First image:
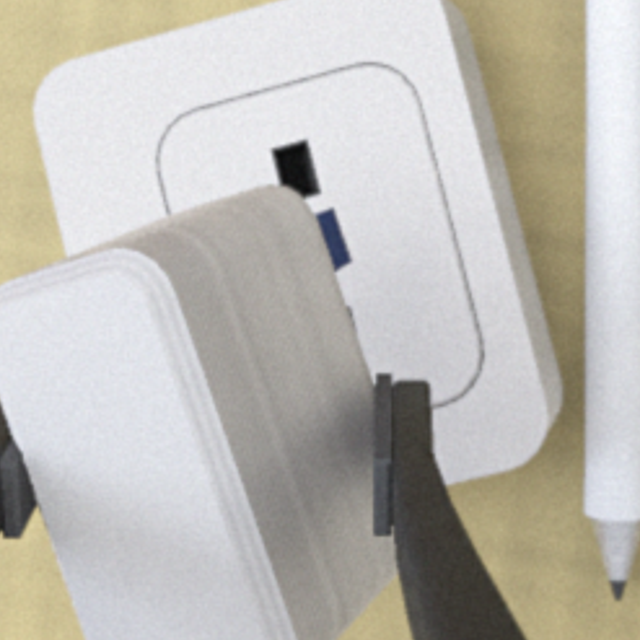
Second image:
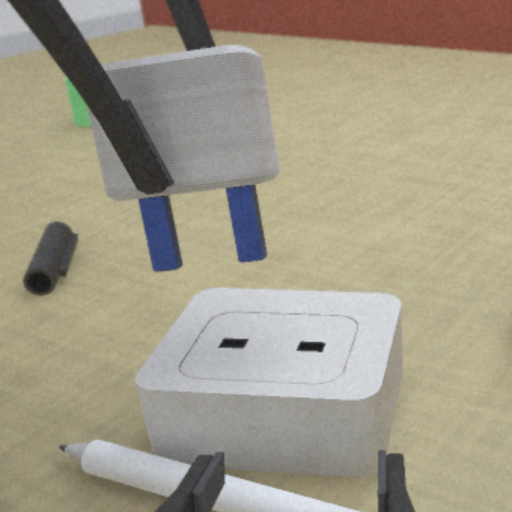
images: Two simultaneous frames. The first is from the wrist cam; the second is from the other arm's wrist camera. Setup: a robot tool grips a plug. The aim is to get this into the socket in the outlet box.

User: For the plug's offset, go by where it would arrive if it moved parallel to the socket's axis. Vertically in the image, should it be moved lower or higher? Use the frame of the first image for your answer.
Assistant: Higher
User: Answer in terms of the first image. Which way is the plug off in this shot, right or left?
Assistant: It's off to the right.
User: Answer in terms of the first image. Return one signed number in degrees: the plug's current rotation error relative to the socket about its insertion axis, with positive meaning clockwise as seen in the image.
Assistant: -3
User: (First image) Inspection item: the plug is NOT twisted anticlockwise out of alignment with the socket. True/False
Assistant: False
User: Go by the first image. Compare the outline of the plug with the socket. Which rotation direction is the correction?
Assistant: Clockwise
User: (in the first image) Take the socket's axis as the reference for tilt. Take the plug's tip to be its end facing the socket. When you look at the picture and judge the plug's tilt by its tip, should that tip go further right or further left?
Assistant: The tip should go further left.
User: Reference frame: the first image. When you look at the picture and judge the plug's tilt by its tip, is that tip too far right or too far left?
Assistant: The tip is too far right.
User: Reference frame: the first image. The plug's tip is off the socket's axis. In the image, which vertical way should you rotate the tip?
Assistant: Down
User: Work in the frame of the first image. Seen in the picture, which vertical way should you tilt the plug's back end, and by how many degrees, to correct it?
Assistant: Up, 11°
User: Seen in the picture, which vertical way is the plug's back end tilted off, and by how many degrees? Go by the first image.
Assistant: Down, 11°
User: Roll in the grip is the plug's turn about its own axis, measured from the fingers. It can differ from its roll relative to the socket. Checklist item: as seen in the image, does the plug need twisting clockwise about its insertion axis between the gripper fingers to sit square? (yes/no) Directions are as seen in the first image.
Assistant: Yes
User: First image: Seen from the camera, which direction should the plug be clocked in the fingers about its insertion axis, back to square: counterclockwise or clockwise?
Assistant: clockwise
